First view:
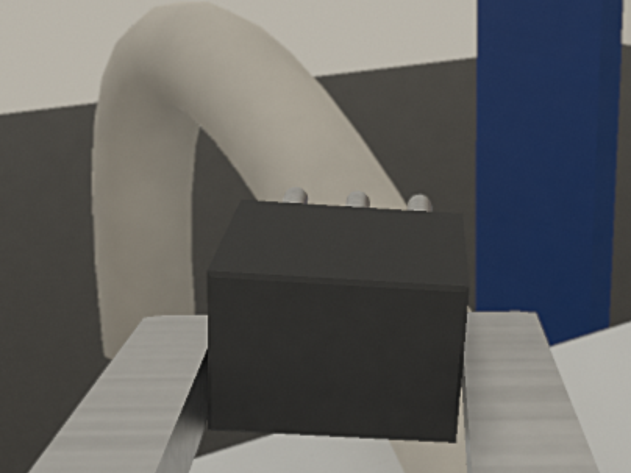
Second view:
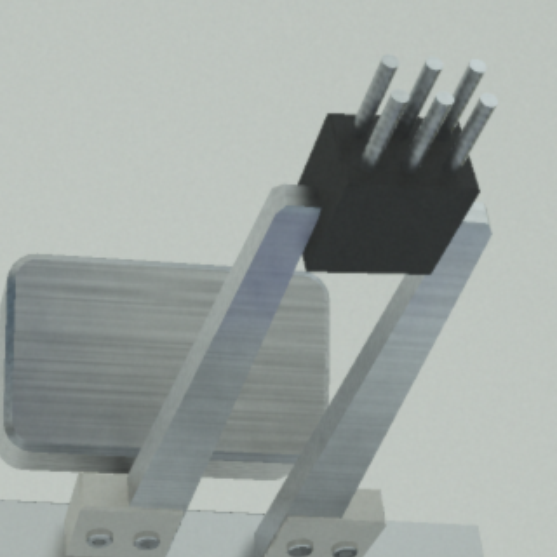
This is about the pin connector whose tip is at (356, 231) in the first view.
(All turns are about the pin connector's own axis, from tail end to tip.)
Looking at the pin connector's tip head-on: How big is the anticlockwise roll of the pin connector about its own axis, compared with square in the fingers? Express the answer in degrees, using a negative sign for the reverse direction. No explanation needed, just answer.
4
